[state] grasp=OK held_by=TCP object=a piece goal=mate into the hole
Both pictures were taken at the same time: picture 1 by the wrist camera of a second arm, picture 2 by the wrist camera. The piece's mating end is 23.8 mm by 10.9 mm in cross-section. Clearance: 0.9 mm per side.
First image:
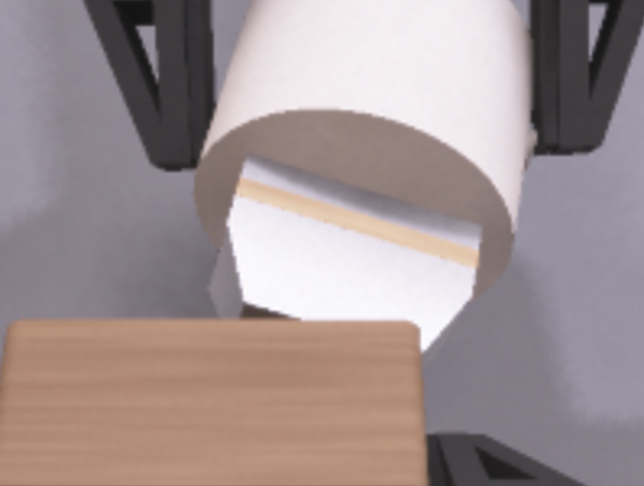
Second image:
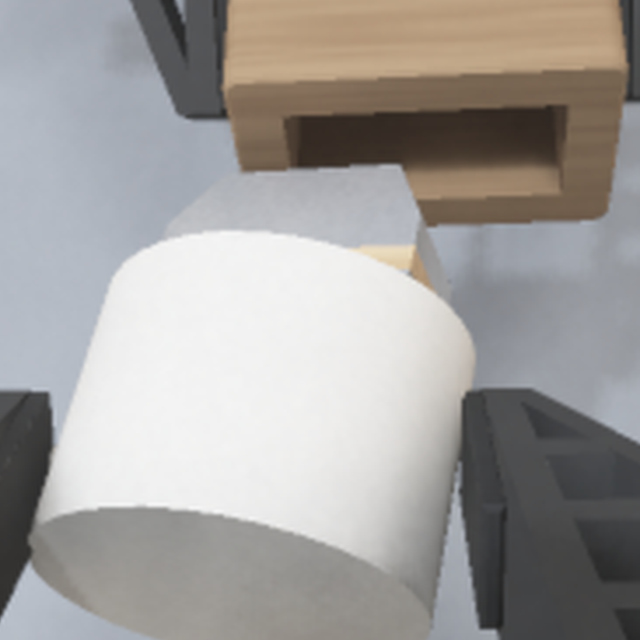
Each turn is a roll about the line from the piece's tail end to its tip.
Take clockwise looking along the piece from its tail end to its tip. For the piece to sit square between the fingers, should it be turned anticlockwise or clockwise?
clockwise

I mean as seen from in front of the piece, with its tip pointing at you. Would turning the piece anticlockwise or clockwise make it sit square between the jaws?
anticlockwise

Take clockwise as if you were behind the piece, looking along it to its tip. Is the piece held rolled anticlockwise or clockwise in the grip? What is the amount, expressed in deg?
17 deg anticlockwise
